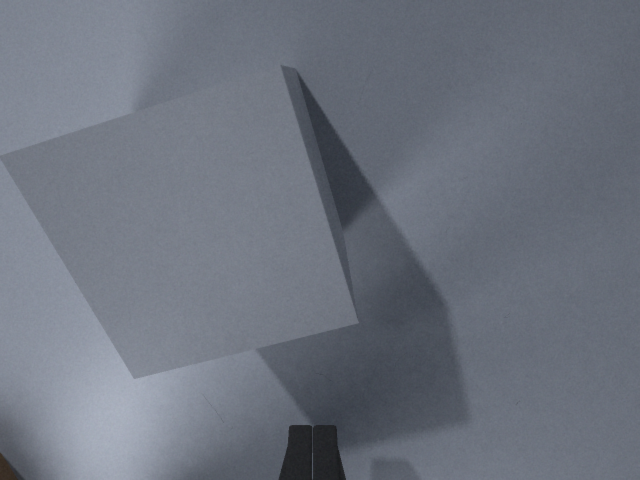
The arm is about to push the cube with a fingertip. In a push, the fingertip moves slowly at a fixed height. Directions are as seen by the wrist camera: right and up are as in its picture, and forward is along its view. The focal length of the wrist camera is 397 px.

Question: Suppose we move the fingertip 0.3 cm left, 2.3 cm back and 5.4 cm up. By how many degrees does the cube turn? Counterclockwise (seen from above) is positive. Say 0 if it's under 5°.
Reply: 17

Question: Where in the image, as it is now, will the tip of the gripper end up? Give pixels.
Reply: [297, 245]

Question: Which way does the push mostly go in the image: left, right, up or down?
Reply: up
